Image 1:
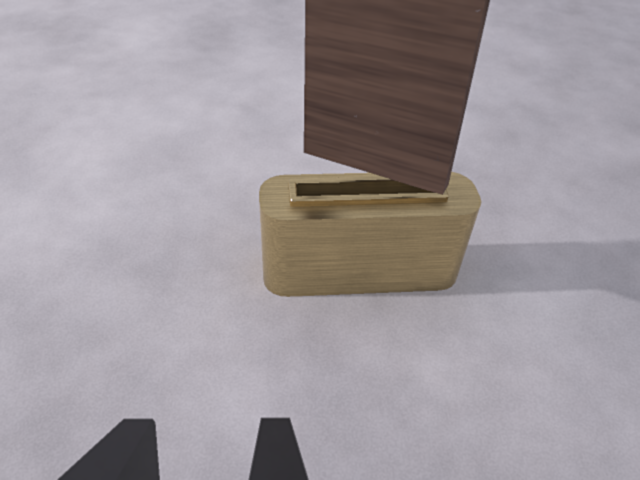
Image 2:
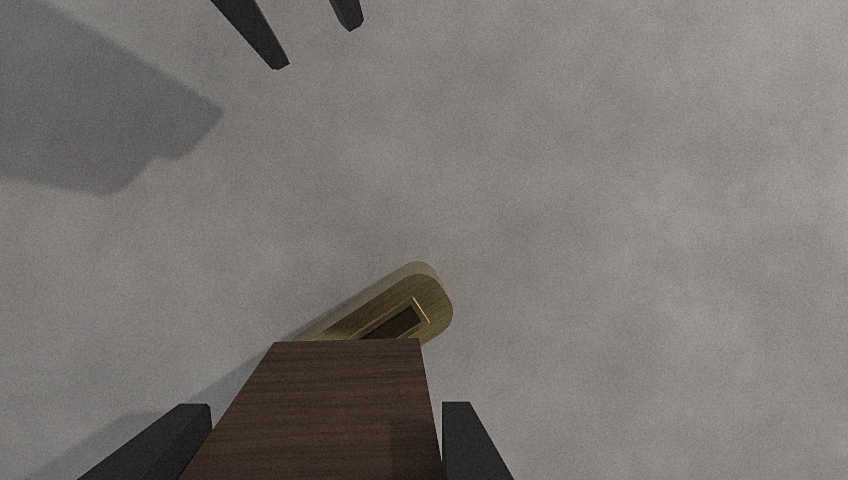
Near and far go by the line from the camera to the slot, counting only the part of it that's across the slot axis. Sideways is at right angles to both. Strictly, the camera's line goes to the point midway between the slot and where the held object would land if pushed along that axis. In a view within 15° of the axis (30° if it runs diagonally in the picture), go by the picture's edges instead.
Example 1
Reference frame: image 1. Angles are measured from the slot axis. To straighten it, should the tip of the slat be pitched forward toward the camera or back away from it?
The tip should be pitched back away from the camera.
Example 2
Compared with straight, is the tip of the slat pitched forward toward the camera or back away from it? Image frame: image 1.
The tip is pitched forward toward the camera.
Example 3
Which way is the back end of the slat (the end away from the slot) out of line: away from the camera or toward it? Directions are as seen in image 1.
Away from the camera
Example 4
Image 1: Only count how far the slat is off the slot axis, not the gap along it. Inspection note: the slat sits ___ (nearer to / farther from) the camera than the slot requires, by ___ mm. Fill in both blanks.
Nearer to, 5 mm
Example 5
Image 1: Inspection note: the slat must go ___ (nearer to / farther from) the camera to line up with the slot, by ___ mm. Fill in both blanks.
Farther from, 5 mm
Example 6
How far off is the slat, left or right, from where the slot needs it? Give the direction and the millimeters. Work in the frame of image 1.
1 mm right
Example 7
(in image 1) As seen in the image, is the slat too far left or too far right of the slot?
Too far right
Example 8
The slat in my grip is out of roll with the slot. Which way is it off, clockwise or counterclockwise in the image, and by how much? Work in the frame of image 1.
Clockwise, by 33°.
